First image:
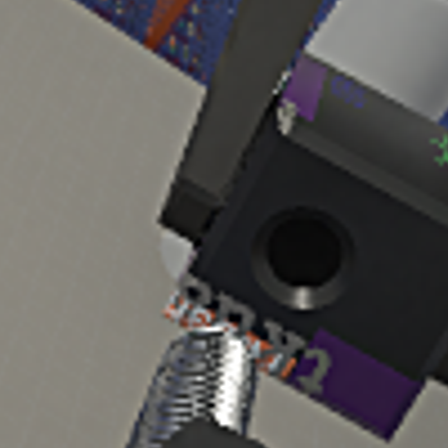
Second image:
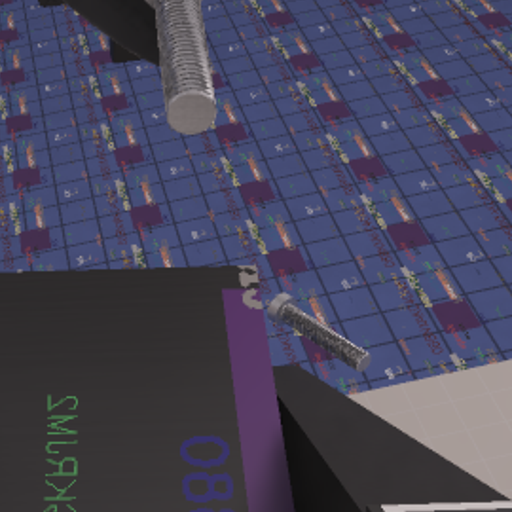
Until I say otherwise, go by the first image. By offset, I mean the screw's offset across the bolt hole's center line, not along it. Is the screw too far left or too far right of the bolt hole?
left

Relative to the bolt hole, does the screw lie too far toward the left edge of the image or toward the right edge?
It lies too far toward the left edge.

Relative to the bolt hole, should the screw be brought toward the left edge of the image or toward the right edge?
It should be brought toward the right edge.

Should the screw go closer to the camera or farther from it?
Farther

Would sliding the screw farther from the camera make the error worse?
No

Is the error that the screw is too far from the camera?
No
